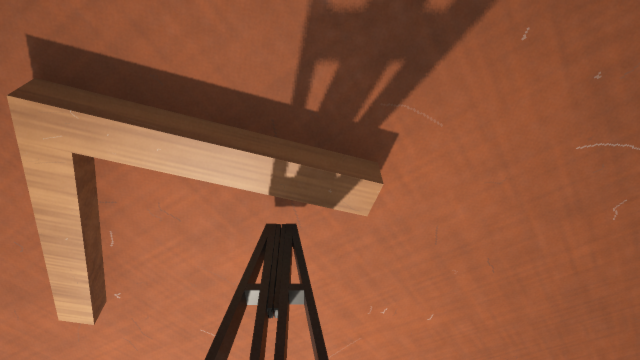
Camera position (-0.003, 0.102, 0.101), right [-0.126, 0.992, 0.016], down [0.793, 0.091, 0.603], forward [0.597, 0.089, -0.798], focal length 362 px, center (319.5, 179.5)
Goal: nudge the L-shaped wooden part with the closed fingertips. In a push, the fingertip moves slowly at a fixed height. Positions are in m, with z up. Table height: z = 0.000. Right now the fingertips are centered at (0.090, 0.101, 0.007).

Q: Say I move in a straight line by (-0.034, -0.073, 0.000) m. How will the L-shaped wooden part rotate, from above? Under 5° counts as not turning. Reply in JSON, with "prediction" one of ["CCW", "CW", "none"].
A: {"prediction": "CCW"}
